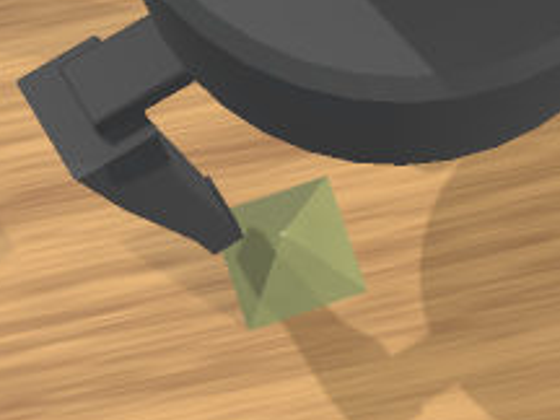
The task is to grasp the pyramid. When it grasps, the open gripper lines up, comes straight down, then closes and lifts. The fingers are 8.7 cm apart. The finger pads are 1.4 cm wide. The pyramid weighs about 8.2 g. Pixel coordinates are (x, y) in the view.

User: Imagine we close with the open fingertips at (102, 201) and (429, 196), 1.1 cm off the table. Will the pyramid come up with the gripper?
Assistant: No.
